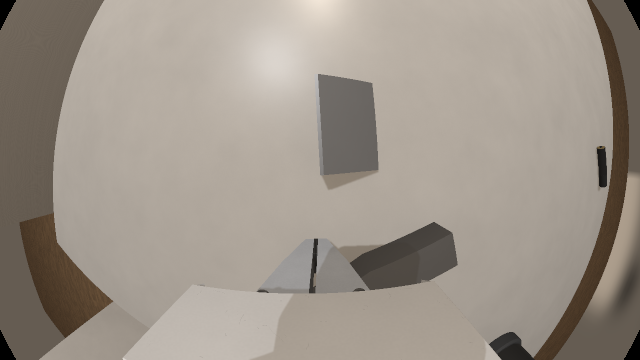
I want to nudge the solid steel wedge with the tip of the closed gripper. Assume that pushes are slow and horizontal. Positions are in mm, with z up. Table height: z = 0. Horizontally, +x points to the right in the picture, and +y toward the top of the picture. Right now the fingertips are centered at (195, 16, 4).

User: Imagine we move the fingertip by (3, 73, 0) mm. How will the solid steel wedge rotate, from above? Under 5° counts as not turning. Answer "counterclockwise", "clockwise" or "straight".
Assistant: clockwise

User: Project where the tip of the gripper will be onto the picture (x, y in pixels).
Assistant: (320, 137)

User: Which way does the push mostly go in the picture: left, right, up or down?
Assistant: up

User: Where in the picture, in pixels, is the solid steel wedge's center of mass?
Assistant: (340, 125)
